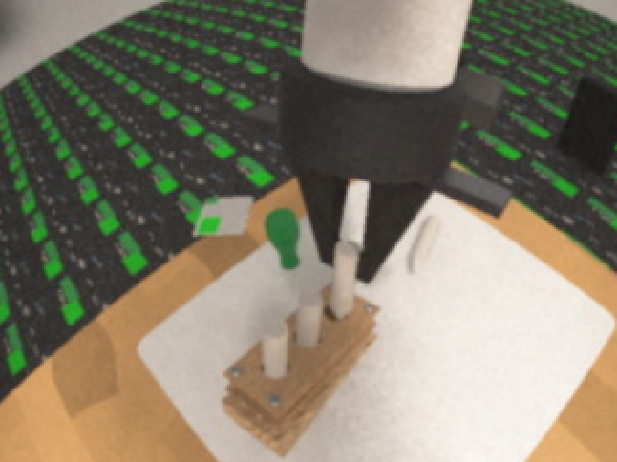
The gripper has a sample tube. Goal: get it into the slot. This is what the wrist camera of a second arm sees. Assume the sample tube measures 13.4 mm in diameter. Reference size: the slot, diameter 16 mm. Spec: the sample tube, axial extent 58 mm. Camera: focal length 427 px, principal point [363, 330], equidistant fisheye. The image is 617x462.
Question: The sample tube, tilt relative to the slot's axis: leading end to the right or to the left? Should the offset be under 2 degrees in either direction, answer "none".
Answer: none

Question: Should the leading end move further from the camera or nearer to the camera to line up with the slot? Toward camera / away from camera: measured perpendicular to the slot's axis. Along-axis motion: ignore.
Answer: further

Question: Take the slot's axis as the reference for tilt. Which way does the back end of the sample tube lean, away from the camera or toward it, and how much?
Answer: Toward the camera, 6 degrees.

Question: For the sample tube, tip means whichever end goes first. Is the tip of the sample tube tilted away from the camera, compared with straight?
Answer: Yes

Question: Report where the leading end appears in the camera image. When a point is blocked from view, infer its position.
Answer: [339, 317]

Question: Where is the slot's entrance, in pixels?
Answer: [335, 311]

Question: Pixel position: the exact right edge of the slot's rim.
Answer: [348, 313]

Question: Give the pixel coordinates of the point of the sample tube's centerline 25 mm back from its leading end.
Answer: [343, 290]

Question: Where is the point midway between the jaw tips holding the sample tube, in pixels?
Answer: [346, 271]
